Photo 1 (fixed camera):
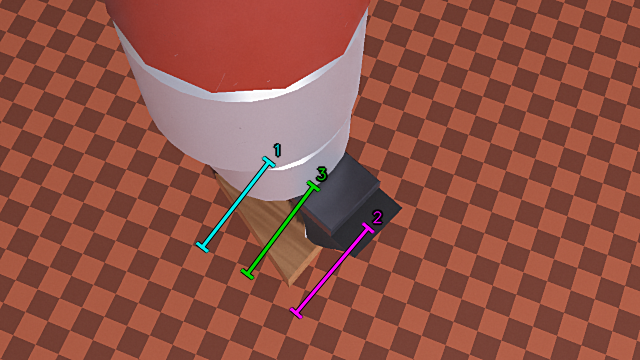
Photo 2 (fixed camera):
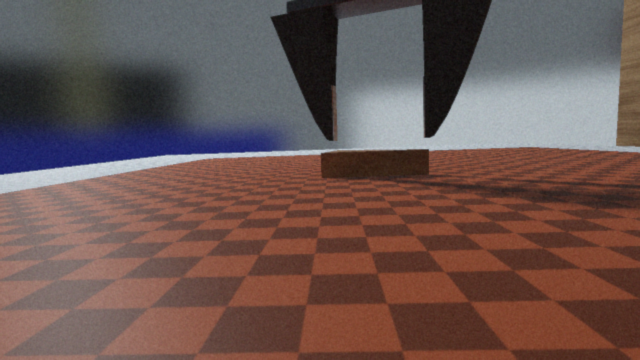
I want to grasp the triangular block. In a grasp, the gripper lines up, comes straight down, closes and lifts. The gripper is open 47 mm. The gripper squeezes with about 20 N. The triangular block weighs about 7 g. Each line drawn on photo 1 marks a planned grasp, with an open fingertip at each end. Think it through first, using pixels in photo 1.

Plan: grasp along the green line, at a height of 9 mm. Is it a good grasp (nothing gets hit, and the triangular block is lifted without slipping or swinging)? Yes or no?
Open fingertips: (247, 274) and (313, 186)
Way in: clear.
The fingers overlap it by 4 mm from their tips.
Width at the pads: 23 mm
Once gripped, the pads press on it about 15° from head-on.
Weight: about 7 g
Center of mass: (280, 228), 1 mm horizontally from the middle of where it's gripped
The pads can hold that.
Answer: Yes
